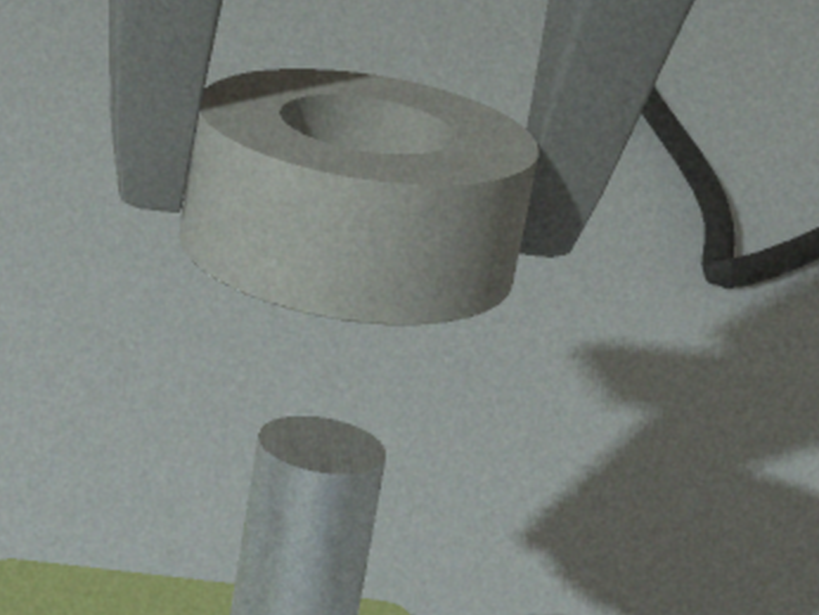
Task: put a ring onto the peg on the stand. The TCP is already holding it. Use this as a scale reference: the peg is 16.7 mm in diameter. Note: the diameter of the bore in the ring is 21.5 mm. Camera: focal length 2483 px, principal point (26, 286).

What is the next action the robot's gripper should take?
It's lined up and straight, so slide it straight on.

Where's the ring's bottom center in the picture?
(344, 257)

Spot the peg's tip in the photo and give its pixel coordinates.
(322, 444)

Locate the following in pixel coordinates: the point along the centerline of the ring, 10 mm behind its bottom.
(357, 182)

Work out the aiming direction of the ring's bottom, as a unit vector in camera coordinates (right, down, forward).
[-0.10, 0.92, 0.38]

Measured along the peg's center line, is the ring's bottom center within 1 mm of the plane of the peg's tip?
No

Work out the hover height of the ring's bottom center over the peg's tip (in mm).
26.1

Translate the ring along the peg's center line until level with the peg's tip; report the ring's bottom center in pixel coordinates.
(313, 444)
